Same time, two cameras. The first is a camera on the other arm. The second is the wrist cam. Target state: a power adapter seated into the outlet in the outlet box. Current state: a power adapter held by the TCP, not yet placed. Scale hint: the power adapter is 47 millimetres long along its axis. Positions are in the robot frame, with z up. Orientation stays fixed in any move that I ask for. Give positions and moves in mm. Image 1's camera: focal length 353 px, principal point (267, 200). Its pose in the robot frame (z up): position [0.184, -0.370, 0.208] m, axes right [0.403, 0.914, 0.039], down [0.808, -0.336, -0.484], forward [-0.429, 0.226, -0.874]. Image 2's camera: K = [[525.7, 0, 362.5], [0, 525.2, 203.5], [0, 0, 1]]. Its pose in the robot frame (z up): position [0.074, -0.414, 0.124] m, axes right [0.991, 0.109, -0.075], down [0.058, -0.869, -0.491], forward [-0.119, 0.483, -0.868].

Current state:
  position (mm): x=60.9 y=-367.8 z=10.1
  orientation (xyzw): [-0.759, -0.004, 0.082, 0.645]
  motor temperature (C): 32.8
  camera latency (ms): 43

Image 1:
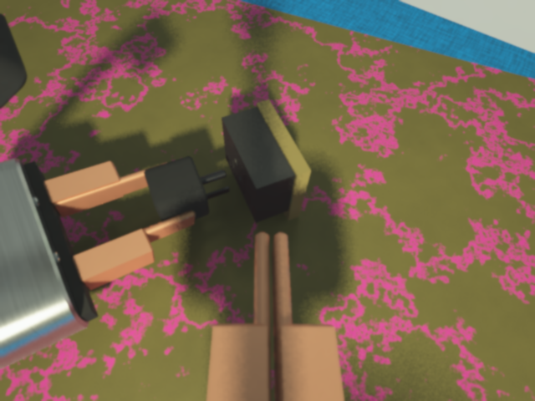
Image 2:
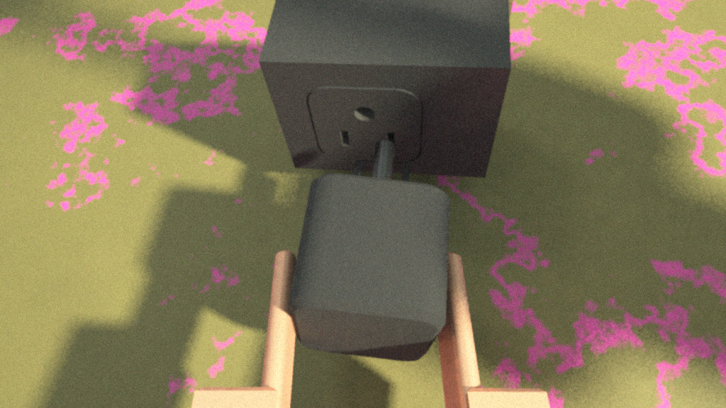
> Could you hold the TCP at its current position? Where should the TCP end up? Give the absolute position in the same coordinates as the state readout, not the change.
x=60.9 y=-367.8 z=10.1
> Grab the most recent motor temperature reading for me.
32.8 C
